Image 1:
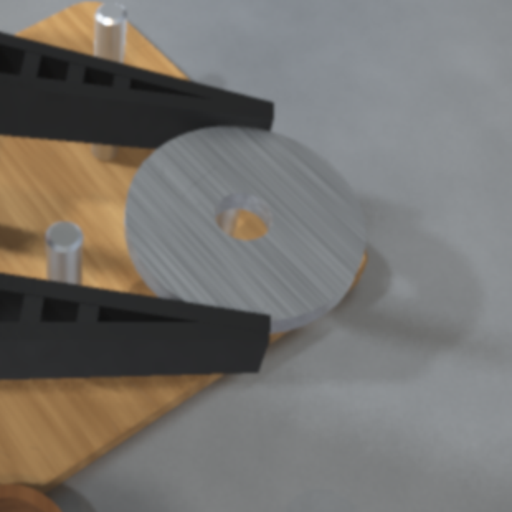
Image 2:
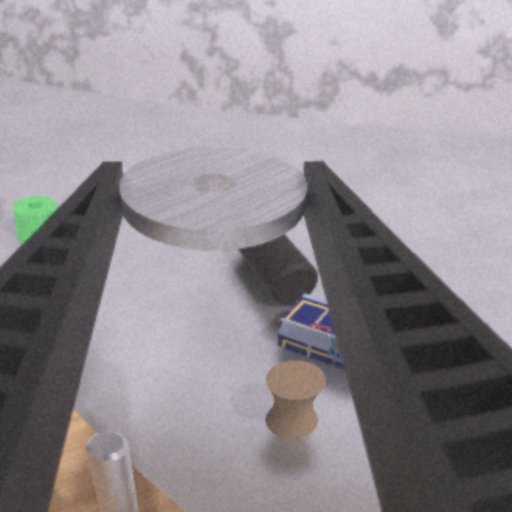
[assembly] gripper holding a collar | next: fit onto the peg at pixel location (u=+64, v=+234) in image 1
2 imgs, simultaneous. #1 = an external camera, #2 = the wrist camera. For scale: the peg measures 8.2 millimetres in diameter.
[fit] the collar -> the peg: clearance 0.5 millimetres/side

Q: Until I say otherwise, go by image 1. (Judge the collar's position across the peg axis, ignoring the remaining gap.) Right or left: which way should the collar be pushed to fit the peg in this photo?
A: It should be pushed to the left.

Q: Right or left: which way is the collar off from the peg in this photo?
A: It's off to the right.

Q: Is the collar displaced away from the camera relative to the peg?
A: No

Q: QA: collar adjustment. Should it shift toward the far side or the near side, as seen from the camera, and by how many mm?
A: Far side, 20.6 mm
